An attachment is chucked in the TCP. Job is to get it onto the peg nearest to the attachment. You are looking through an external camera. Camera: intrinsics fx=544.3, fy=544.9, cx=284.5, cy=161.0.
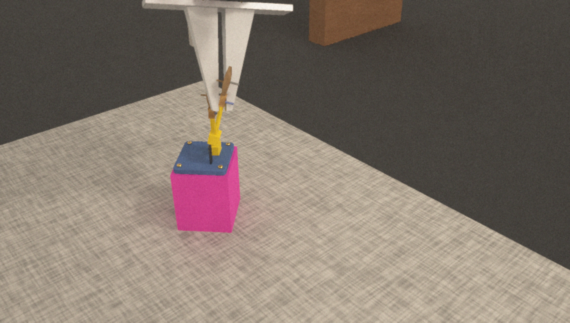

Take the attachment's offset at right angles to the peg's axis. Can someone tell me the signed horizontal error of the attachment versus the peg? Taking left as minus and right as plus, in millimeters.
+4 mm
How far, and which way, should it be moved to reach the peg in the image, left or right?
4 mm left
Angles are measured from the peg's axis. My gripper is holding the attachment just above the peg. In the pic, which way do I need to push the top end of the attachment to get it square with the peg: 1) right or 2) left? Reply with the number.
2
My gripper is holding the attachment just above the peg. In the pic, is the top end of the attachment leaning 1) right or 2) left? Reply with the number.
1
